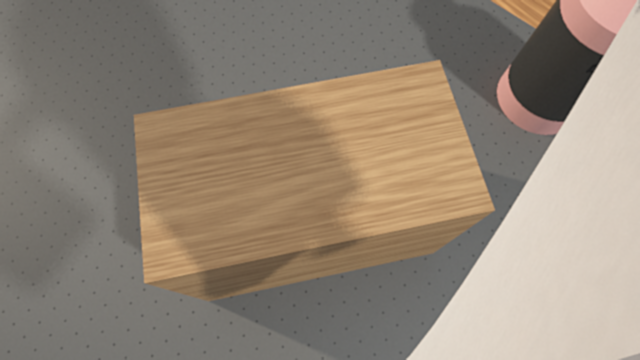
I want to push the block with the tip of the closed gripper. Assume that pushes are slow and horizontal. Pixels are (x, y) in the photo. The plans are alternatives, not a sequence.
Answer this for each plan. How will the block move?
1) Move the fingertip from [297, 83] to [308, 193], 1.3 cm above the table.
It slides along with almost no turn.
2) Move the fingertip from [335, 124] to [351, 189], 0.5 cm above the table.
It slides, and turns clockwise by about 25° (seen from above).
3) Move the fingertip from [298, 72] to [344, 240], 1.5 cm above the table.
It slides, and turns clockwise by about 45° (seen from above).
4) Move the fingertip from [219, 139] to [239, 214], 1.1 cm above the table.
It slides, and turns counterclockwise by about 25° (seen from above).
